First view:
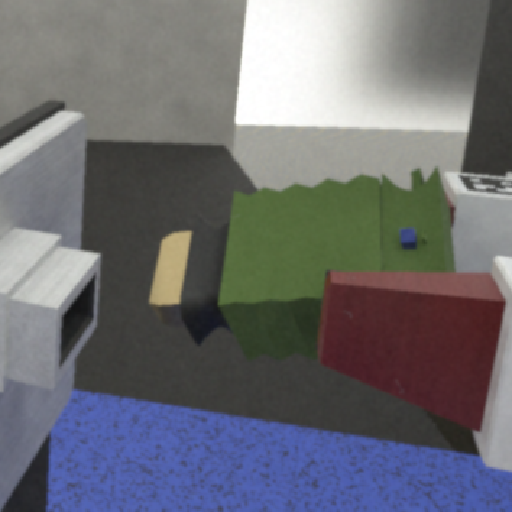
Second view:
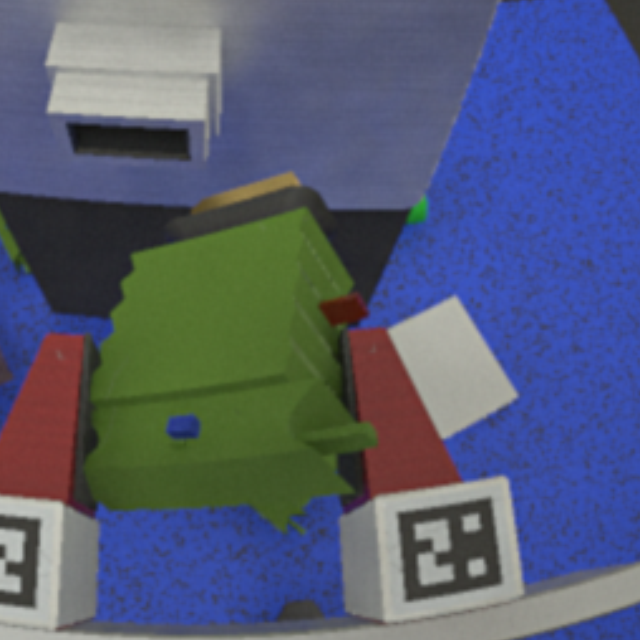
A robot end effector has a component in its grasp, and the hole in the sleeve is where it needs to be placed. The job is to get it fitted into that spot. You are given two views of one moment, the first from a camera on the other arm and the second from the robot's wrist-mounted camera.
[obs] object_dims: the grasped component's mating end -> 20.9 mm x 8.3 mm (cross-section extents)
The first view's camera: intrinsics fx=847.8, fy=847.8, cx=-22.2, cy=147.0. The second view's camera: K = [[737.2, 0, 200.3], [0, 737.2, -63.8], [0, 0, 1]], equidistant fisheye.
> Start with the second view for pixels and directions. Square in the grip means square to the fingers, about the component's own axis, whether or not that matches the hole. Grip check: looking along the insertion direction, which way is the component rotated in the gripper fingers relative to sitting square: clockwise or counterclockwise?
Counterclockwise
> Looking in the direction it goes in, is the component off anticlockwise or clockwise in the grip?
anticlockwise
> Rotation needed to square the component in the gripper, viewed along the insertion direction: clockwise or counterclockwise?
Clockwise
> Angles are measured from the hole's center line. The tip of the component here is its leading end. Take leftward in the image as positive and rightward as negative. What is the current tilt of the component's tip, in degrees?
-7.5°
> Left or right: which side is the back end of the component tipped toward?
Left
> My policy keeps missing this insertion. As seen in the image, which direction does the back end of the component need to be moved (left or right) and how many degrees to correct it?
Right, 7.5 degrees
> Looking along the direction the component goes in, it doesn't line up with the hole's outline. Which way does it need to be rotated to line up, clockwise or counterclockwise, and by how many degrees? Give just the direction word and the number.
clockwise 29.9
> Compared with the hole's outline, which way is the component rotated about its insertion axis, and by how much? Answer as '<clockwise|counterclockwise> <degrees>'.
counterclockwise 29.9
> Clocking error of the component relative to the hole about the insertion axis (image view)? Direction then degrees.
CCW 29.9 deg
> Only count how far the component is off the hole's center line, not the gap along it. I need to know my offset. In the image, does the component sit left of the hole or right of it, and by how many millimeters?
Right of it, 24.8 mm
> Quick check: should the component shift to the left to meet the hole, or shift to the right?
It should shift to the left.
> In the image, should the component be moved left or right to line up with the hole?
Left
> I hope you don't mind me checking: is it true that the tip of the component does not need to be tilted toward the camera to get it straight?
No
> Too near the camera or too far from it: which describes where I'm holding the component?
Too near the camera.
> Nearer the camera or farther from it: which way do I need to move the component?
Farther from it.
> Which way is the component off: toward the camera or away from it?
Toward the camera, 2.8 mm.
